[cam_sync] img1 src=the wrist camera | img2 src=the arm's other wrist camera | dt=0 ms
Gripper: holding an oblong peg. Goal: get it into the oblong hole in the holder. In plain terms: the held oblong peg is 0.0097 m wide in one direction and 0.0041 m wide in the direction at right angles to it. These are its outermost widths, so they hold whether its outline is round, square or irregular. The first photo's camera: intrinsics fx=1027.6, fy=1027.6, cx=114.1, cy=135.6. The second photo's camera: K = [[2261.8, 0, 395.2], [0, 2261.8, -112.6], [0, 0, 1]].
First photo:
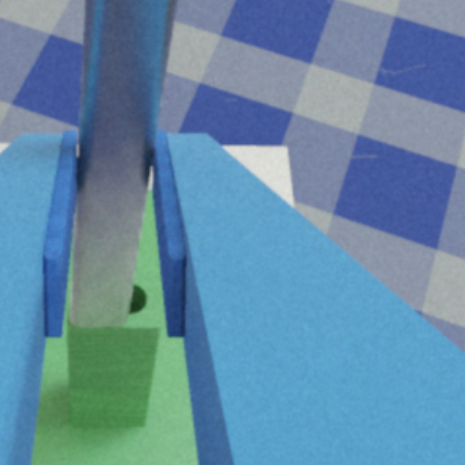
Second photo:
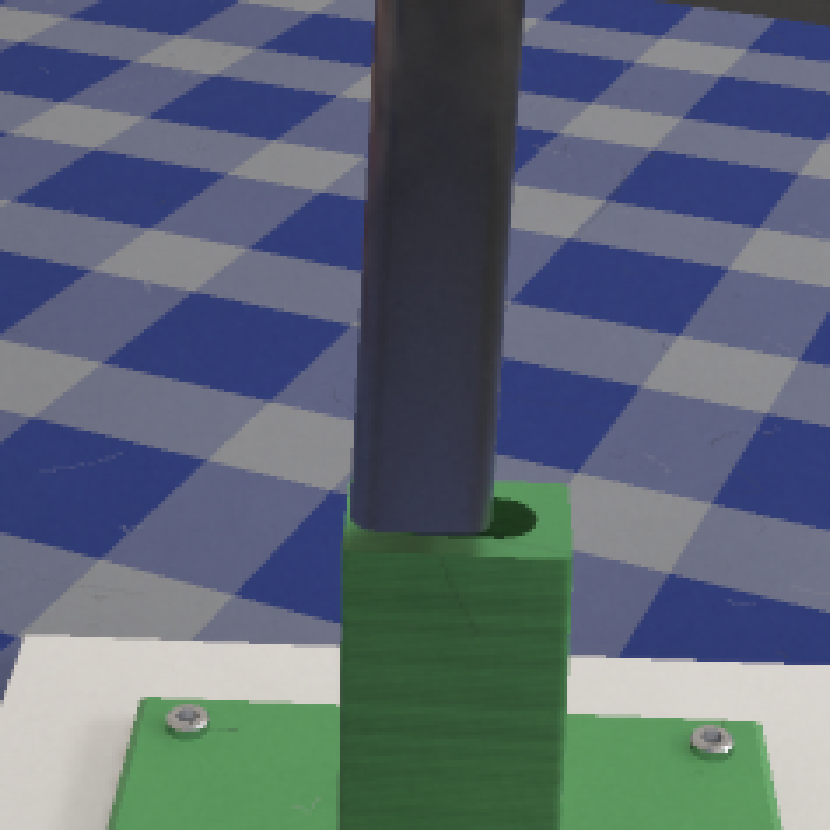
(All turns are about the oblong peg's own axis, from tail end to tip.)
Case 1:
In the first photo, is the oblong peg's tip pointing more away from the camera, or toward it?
away
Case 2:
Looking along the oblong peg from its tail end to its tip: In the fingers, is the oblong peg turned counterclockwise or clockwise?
counterclockwise
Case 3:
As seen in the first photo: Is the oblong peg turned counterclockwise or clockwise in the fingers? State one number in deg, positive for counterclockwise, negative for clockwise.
4
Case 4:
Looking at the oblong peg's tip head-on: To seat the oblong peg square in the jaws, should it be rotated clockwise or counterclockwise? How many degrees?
4° counterclockwise
